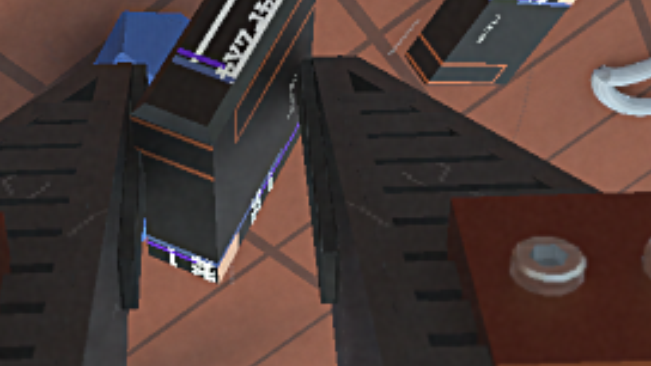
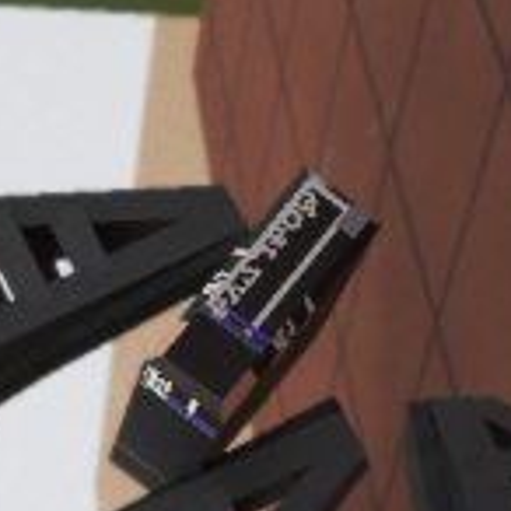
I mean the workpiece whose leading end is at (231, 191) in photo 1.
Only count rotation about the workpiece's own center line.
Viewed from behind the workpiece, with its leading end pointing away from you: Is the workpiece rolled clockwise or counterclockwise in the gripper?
clockwise
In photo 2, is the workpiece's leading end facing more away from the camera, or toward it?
toward
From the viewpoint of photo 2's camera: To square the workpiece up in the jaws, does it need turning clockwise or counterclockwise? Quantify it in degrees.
clockwise, 27.1°
